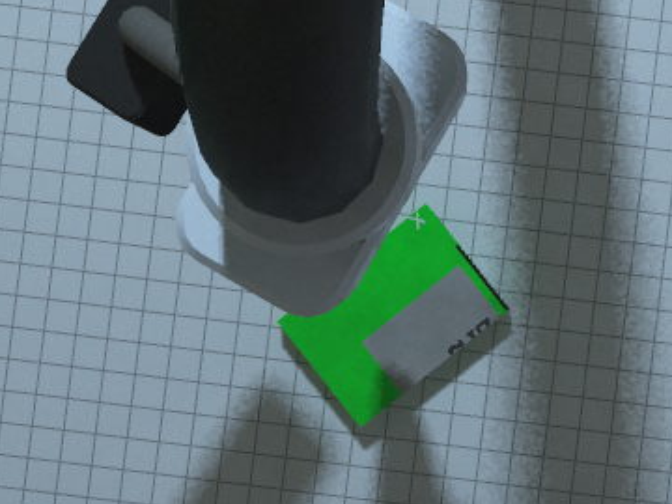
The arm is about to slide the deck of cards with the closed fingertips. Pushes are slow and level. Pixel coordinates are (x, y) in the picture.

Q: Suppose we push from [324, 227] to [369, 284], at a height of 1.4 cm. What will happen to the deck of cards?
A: It slides along with almost no turn.
